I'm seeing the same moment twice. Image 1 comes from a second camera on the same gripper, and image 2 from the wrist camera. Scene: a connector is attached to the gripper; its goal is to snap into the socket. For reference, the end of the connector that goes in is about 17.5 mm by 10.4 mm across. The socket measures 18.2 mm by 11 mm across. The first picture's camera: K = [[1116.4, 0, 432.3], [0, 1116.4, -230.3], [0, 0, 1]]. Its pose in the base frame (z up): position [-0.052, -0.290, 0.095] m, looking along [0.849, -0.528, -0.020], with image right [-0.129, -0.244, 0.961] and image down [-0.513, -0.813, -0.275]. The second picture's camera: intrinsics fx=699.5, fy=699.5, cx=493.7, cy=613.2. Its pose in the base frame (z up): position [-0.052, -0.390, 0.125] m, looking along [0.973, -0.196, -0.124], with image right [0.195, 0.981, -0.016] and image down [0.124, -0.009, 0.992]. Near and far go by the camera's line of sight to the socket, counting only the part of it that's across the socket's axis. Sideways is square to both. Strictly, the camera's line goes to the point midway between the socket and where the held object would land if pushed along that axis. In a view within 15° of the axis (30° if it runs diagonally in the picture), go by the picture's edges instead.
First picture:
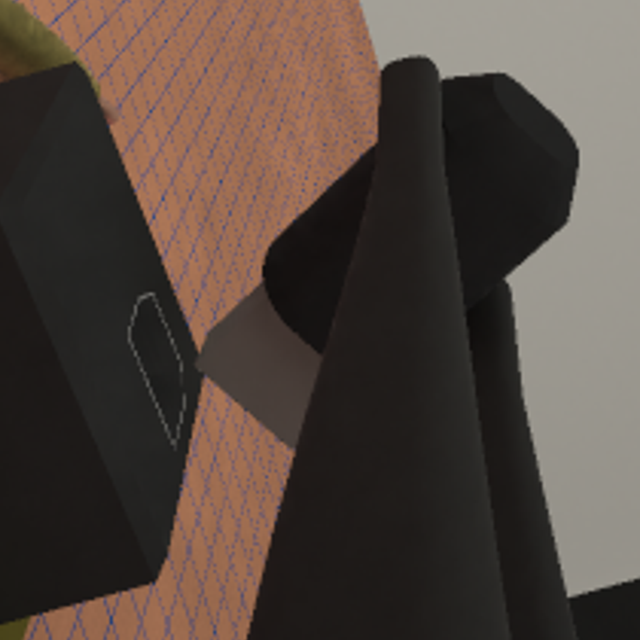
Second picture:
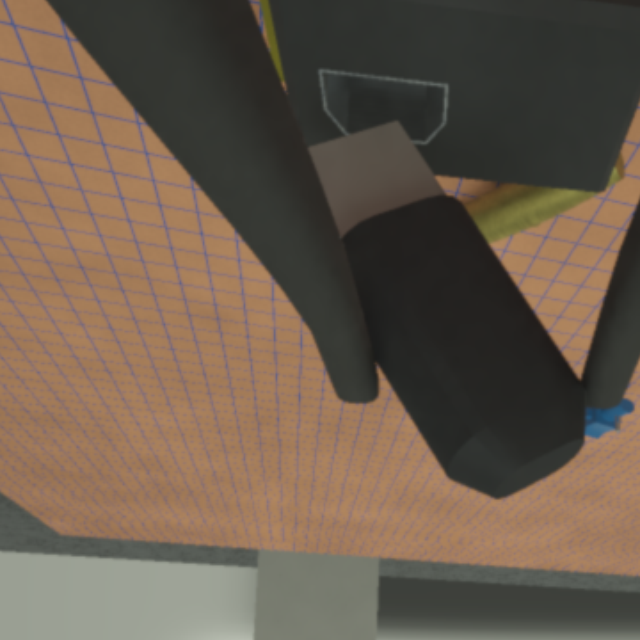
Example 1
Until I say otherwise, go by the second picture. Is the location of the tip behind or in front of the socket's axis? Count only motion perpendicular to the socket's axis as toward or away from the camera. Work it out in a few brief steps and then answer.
The second picture: tip at (344, 166), socket at (385, 109)
The first picture: tip at (252, 380), socket at (159, 360)
Let g be the gap along the axis, d the offset away from the second picture's camera, and s the offset to the right in the second picture
s ≈ -5.8 mm
In the second picture it looks 7.8 mm out along the axis: 0.74 g + 0.67 d + 0.02 s = 7.8
In the first picture it looks 11.6 mm out along the axis: 0.94 g + 0.29 d - 0.19 s = 11.6
Solving: g = 11.4 mm, d = -0.8 mm
=> in front

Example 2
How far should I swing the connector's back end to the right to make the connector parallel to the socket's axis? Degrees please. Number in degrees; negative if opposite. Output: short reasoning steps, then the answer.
Tip at (344, 166)
50 mm back along its center line: (517, 436)
If it were straight, that would be at (329, 487)
The difference has a component of 182.5 px to the right
At about 7.05 px/mm, that's 182.5 / 7.05 = 25.9 mm
Its back end leans asin(25.9 / 50) = 31° that way, so its tip points to the left
=> -31

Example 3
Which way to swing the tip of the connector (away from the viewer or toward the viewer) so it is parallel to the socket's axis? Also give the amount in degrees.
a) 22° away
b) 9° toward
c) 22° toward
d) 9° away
b

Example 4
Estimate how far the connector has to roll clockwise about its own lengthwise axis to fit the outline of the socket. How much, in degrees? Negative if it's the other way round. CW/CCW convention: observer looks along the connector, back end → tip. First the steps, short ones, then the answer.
Across its tip, its midline runs from (290, 183) to (394, 150)
Matched to the socket, that would run from (291, 188) to (394, 144)
So it's rolled about 6° clockwise
=> -6

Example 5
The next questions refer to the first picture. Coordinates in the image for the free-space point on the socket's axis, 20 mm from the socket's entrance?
(299, 321)

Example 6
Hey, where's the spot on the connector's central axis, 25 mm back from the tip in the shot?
(373, 269)

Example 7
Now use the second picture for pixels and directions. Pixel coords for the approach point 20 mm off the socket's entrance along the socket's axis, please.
(380, 228)

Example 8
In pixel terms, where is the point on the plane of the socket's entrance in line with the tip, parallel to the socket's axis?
(347, 97)

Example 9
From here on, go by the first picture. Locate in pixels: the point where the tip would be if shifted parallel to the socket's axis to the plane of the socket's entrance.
(171, 402)

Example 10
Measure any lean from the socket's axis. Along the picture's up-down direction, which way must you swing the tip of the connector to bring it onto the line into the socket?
Upward

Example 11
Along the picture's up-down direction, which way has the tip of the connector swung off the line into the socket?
Downward
